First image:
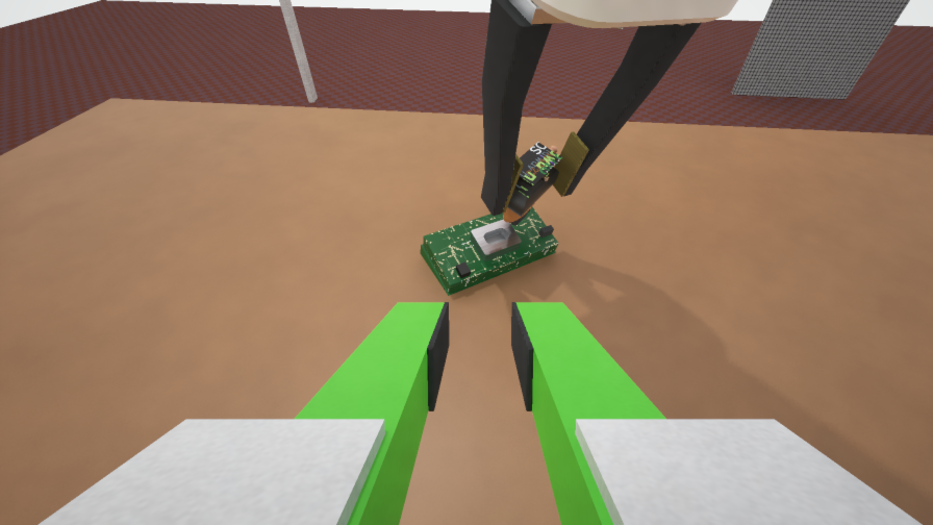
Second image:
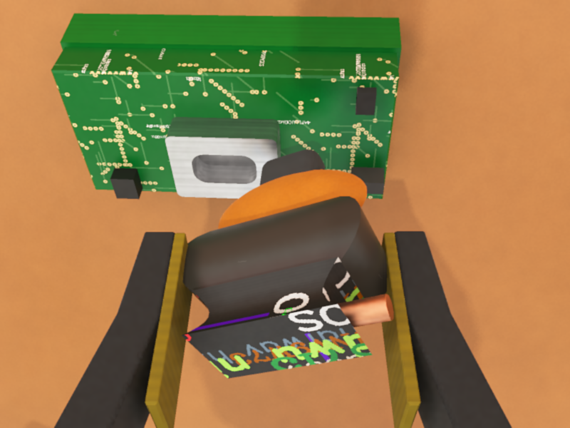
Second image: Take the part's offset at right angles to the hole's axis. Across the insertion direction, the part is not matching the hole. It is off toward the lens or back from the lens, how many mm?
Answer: Toward the lens, 9.4 mm.
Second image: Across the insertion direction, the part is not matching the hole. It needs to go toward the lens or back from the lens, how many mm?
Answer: Back from the lens, 9.4 mm.
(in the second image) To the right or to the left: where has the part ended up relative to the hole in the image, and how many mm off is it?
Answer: To the right, 18.1 mm
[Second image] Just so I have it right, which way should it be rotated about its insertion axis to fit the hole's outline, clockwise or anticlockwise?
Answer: Clockwise
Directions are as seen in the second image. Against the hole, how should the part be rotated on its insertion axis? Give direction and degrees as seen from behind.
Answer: Clockwise 24°
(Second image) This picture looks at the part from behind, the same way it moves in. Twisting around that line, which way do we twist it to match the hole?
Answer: Clockwise.
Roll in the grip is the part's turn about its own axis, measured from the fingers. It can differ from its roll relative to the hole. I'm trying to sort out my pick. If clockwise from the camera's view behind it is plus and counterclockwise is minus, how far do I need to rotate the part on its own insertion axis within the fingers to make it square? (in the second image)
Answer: 25°
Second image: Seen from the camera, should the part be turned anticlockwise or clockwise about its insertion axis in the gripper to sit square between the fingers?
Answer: Clockwise
